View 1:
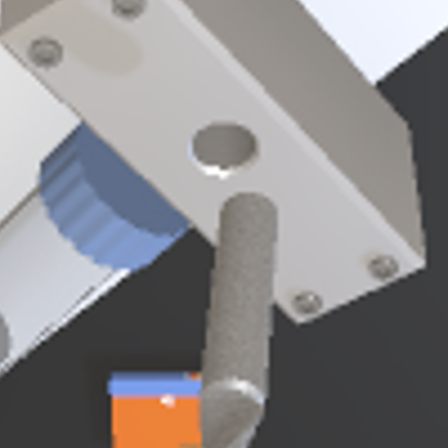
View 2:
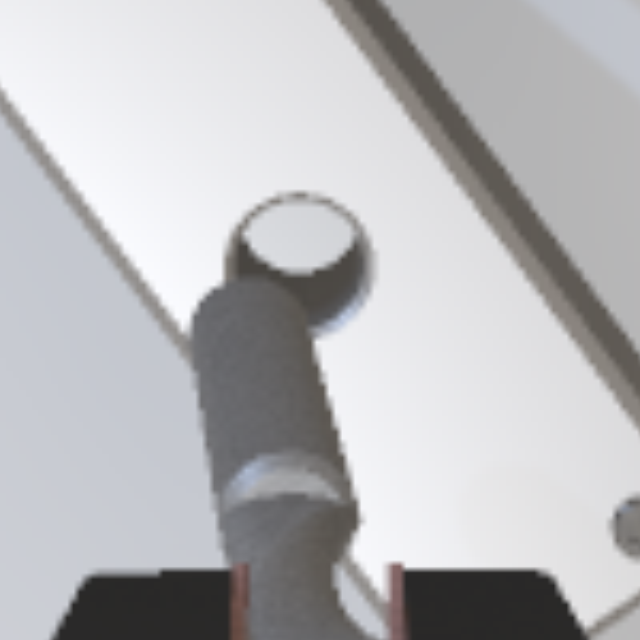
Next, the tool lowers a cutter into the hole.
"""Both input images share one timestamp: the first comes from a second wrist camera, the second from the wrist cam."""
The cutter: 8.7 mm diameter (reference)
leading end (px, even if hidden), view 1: (249, 210)
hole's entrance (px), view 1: (223, 149)
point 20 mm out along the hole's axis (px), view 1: (225, 242)
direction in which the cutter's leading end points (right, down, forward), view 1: [0.09, -0.68, 0.73]
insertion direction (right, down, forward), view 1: [0.01, -0.73, 0.68]
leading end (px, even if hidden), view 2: (248, 331)
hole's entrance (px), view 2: (299, 267)
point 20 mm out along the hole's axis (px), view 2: (299, 325)
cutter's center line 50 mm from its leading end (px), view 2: (303, 588)
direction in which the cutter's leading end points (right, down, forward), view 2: [-0.06, -0.23, 0.97]
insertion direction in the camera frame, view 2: [0.02, -0.16, 0.99]
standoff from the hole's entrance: 15 mm
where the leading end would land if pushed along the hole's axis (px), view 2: (251, 287)
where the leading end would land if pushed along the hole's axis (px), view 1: (247, 142)

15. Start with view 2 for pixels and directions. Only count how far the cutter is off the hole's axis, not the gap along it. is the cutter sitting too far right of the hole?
no

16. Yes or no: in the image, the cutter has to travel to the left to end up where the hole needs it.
No

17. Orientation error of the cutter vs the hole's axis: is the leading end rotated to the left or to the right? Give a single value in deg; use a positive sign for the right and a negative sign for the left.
-5

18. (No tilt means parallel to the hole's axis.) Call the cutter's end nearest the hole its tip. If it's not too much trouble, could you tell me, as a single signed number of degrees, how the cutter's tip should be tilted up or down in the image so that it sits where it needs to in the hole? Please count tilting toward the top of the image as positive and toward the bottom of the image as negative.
-4°

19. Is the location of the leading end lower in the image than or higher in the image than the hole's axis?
lower
